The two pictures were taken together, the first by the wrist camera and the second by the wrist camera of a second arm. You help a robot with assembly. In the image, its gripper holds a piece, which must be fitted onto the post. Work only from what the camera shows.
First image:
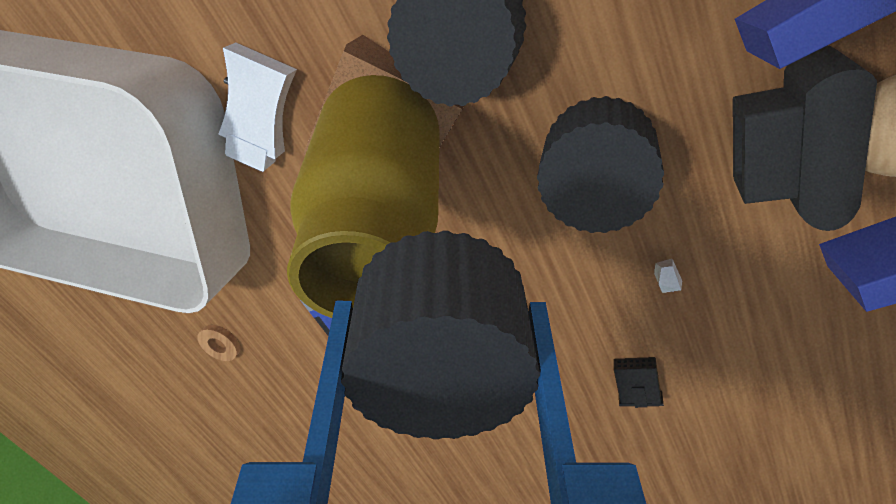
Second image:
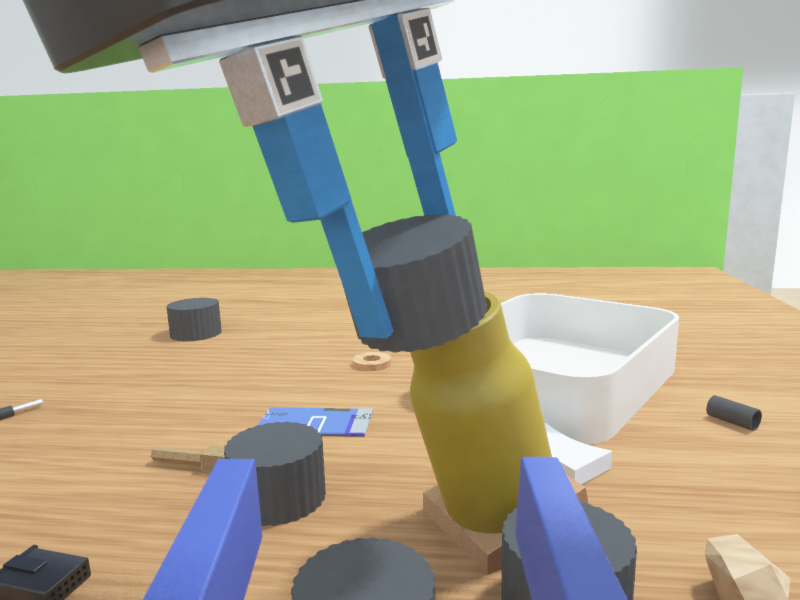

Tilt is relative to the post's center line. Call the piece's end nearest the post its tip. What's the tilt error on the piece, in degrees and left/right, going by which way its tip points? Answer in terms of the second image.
3° left
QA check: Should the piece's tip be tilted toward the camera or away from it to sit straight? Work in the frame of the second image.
The tip should be tilted 3° toward the camera.
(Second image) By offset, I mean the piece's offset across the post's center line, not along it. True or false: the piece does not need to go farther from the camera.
False
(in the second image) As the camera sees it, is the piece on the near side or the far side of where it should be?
the near side
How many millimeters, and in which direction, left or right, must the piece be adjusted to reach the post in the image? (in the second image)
10.6 mm, right
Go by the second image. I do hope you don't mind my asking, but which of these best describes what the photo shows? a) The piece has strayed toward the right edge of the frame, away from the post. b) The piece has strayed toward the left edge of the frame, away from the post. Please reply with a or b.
b
